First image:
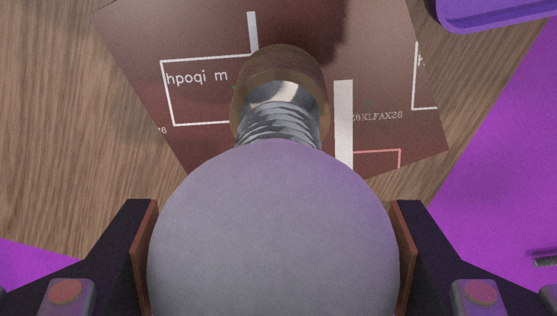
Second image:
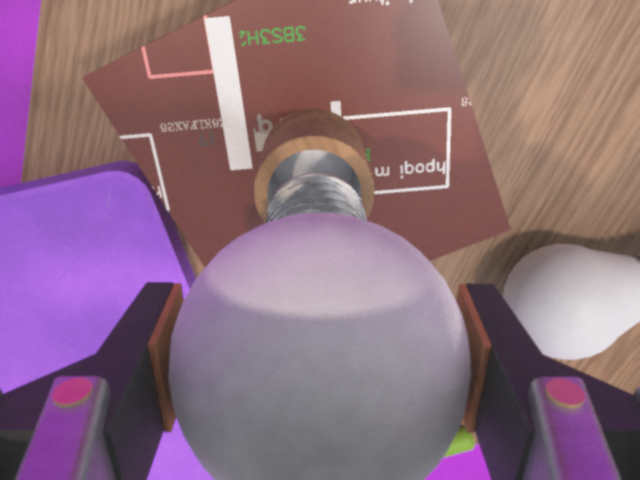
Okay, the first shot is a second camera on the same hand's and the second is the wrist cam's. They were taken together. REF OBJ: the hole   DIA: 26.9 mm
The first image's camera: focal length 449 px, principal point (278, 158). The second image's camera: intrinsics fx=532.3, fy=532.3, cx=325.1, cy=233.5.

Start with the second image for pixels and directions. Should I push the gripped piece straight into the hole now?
Yes. It's lined up and straight, so slide it straight in.
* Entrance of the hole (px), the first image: (279, 118)
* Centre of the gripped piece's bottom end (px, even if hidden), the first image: (278, 137)
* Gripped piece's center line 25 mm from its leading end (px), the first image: (276, 181)
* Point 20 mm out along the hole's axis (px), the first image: (279, 146)
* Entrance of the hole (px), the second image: (314, 194)
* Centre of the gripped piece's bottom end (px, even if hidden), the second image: (316, 216)
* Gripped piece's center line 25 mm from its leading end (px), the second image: (317, 264)
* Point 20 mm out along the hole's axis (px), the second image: (314, 226)
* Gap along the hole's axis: 14 mm
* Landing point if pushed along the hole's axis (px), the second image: (315, 194)
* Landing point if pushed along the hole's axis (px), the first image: (278, 118)
